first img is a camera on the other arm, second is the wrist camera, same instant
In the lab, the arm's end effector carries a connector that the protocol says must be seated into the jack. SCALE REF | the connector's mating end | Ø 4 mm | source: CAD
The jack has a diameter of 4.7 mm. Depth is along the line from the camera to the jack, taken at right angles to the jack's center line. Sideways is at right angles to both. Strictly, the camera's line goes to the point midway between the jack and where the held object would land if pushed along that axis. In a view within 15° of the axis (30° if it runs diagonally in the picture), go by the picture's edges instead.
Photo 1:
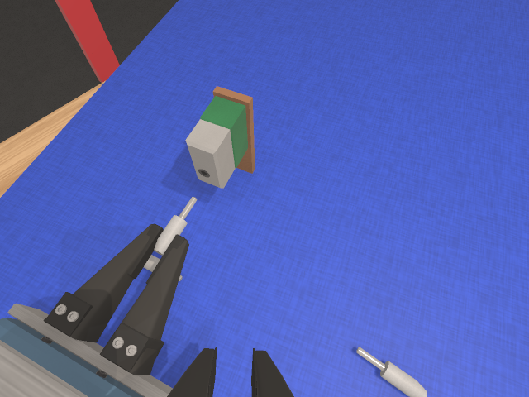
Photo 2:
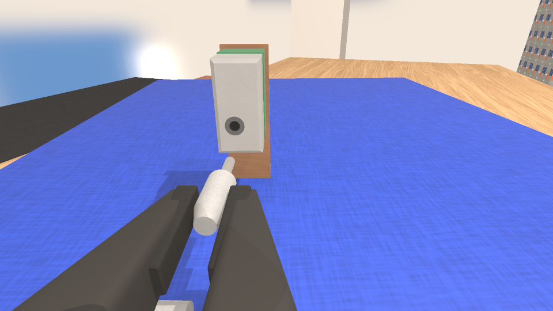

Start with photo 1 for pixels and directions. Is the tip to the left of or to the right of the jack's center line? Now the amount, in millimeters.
right, 3.5 mm
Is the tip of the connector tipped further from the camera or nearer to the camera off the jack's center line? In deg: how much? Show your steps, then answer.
If it were straight, the connector would be seen about 69° from end-on
It's seen about 70° from end-on
Its tail end leans 70 - 69 = 1° further from the camera, so its tip points nearer to the camera
Answer: nearer, 1°
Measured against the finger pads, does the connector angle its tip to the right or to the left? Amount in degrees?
right, 1°
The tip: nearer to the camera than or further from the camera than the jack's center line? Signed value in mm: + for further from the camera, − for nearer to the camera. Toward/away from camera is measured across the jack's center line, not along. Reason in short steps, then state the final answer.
Photo 1: tip at [194, 197], jack at [204, 173]
Photo 2: tip at [230, 160], jack at [234, 126]
Let g be the gap along the axis, d the offset away from photo 1's camera, and s the offset to the right in photo 1
s ≈ 3.5 mm
In photo 1 it looks 17.4 mm out along the axis: 0.91 g + 0.42 d = 17.4
In photo 2 it looks 13.8 mm out along the axis: 0.35 g + 0.94 d + 0.03 s = 13.8
Solving: g = 15.0 mm, d = 9.0 mm
Answer: 9.0
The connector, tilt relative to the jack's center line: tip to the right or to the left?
right
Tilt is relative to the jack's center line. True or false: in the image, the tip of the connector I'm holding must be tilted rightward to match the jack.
False
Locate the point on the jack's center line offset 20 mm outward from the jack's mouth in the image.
[189, 197]
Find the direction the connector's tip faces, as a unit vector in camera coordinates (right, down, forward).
[0.44, -0.79, 0.43]
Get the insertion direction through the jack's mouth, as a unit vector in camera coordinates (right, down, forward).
[0.41, -0.80, 0.44]
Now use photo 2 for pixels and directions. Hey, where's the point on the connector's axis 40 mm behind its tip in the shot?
[207, 220]
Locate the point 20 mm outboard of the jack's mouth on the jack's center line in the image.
[228, 143]
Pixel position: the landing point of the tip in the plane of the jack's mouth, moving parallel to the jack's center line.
[234, 146]
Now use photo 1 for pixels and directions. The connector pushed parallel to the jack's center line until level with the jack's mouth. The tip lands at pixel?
[205, 180]
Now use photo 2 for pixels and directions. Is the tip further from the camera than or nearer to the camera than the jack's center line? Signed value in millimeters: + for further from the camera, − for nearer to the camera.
9.3
